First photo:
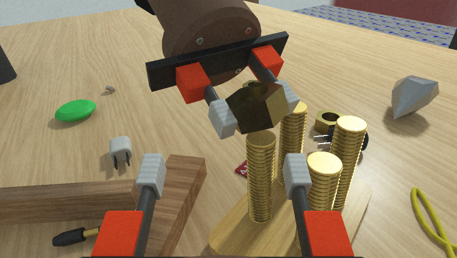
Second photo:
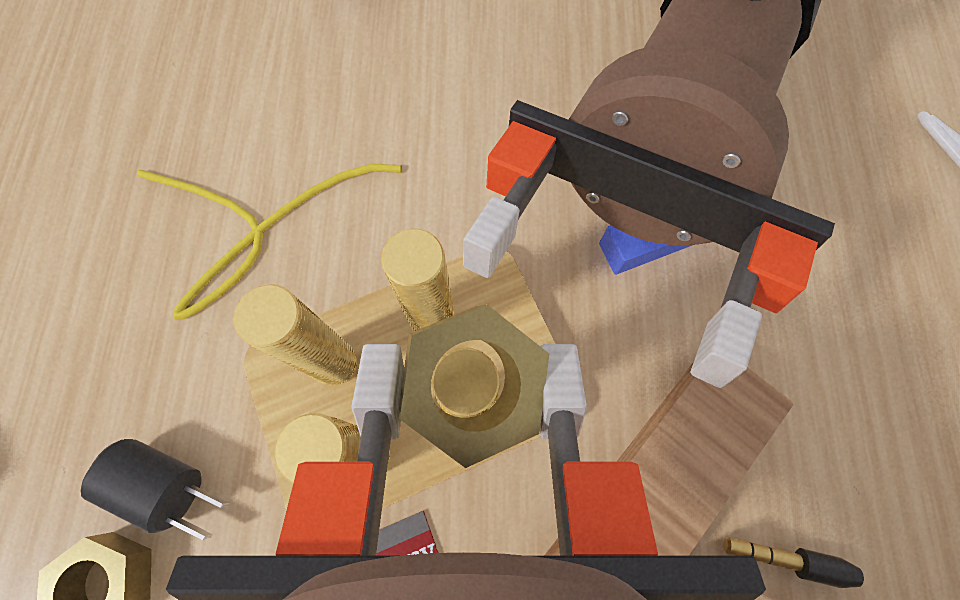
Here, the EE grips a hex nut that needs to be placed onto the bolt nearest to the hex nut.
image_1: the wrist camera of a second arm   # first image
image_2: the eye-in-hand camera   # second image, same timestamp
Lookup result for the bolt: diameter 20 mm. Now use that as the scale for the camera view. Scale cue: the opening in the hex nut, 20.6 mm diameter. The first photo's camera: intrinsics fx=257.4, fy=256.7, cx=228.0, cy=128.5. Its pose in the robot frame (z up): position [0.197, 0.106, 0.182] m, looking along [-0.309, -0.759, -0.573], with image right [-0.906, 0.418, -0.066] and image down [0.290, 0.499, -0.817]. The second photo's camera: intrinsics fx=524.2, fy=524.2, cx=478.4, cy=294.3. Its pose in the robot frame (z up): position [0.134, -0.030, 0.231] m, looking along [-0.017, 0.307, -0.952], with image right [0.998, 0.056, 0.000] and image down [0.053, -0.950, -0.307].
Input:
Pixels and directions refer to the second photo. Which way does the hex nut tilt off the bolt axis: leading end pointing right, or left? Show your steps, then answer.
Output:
Leading end at (465, 377)
10 mm back along its center line: (471, 381)
If it were straight, that would be at (464, 370)
The difference has a component of 7.0 px right
At about 4.18 px/mm, that's 7.0 / 4.18 = 1.7 mm
Its tail end leans asin(1.7 / 10) = 10° that way, so its leading end points left
So: Left

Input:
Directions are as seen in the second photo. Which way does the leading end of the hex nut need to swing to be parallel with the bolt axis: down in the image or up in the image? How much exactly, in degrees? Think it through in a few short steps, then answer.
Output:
Leading end at (465, 377)
10 mm back along its center line: (471, 381)
If it were straight, that would be at (464, 370)
The difference has a component of 10.9 px down in the image
At about 4.17 px/mm, that's 10.9 / 4.17 = 2.6 mm
Its tail end leans asin(2.6 / 10) = 15° that way, so its leading end points up in the image
So: Down, 15 degrees

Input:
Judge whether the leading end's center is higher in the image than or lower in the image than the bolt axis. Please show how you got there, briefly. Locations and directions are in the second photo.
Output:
Leading end at (465, 377), bolt at (465, 381)
Gap along the axis ≈ 13.6 mm
Pushed straight on, it lands at (467, 384)
Its miss has a component of 3.9 px down in the image
Scale that way ≈ 3.55 px/mm
Offset = 3.9 / 3.55 = 1.1 mm
So: Lower
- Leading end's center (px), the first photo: (259, 118)
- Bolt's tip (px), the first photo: (260, 137)
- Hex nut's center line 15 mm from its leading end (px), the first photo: (252, 96)
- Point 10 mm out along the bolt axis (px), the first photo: (261, 124)
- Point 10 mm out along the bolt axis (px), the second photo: (464, 375)
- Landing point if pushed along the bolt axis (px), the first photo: (259, 136)

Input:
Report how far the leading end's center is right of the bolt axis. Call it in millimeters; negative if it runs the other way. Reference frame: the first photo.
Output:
-0.9

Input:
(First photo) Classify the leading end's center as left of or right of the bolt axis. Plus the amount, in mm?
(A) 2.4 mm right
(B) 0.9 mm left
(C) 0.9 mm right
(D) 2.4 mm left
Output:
B
